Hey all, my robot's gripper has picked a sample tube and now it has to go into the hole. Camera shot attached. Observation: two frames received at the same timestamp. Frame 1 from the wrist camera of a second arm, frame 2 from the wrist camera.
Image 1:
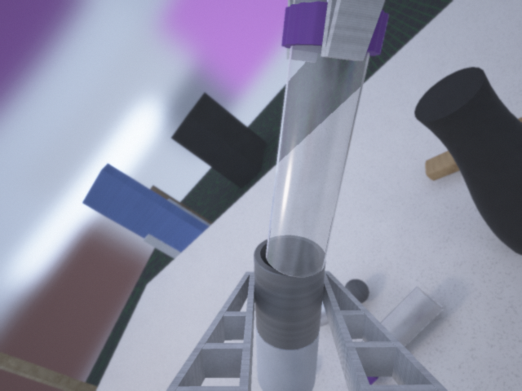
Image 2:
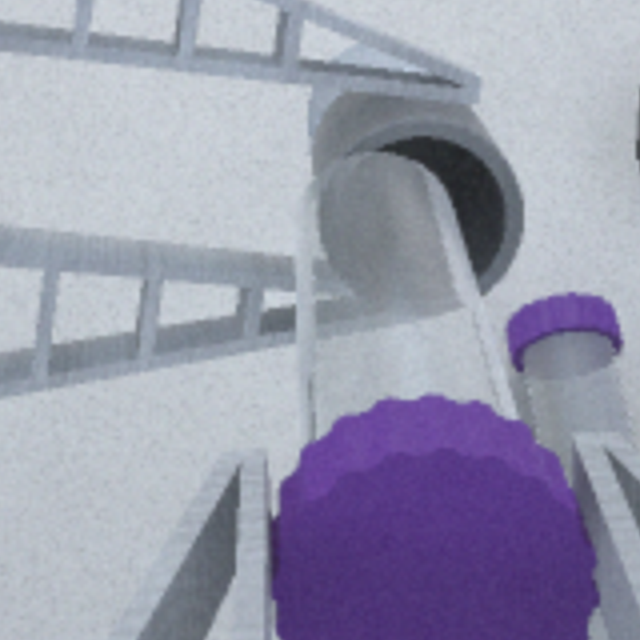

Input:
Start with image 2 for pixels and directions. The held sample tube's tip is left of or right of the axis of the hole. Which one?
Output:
Left

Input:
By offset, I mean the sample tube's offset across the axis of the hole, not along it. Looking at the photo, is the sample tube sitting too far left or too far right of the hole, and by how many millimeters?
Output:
Too far left, 5.8 mm

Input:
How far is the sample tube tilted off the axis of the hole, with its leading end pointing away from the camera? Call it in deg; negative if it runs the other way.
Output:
-6

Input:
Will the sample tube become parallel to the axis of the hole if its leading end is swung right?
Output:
No

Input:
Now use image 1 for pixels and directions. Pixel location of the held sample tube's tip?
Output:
(294, 260)

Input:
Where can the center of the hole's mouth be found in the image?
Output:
(289, 253)

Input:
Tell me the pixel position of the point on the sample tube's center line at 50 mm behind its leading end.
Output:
(320, 104)

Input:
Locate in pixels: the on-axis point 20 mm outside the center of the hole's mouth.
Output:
(290, 201)

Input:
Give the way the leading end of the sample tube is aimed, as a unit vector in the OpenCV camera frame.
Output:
[-0.09, 0.92, 0.38]

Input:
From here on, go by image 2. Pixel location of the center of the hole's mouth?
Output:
(421, 219)

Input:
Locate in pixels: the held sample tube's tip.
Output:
(373, 225)

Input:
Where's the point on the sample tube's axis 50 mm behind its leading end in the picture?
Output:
(409, 443)

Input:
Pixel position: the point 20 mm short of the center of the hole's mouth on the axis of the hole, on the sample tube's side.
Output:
(439, 270)

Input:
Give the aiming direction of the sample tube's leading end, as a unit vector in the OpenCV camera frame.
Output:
[0.00, -0.26, 0.97]

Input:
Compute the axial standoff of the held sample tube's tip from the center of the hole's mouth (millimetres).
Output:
1.1 mm

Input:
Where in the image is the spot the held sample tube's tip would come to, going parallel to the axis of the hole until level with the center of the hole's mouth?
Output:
(373, 222)

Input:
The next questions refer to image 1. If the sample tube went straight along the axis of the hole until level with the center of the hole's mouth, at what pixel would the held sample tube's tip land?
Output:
(294, 263)

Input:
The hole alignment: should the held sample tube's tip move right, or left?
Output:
Left

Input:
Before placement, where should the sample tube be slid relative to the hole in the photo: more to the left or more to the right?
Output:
It should be slid more to the left.
